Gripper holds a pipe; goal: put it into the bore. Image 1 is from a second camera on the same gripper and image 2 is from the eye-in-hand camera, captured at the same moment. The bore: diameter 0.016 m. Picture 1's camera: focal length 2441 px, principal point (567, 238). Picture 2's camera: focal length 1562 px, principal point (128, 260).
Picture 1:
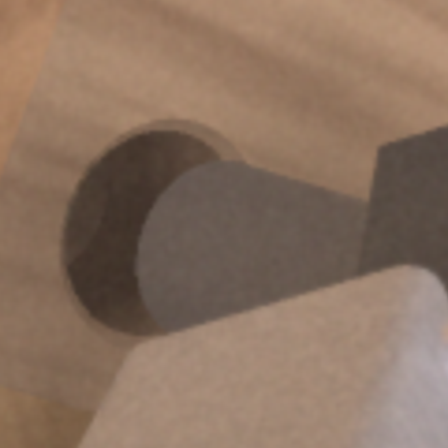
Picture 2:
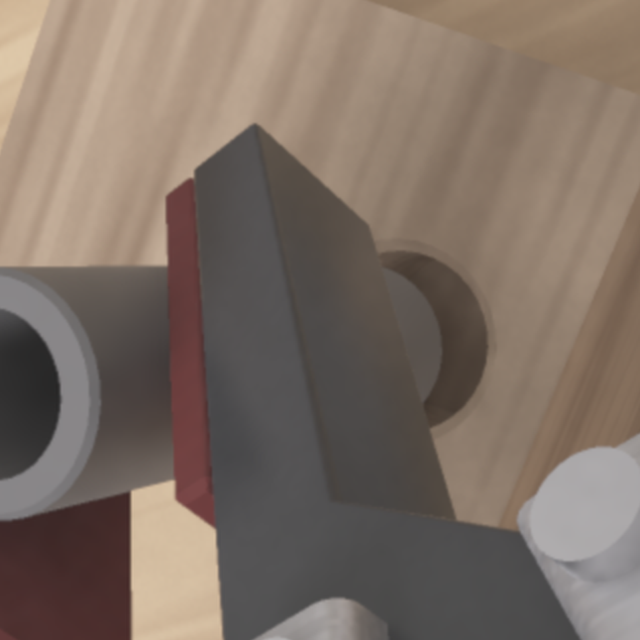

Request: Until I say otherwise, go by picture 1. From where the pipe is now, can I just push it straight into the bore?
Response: Yes. It's lined up and straight, so slide it straight in.
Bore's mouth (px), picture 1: (163, 236)
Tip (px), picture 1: (215, 252)
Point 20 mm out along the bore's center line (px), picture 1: (325, 292)
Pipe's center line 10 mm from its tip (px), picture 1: (297, 281)
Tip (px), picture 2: (362, 347)
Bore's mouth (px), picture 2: (394, 342)
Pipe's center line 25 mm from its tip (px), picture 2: (224, 364)
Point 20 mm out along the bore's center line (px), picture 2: (298, 353)
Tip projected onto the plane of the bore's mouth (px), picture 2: (392, 343)
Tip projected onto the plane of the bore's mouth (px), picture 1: (162, 233)
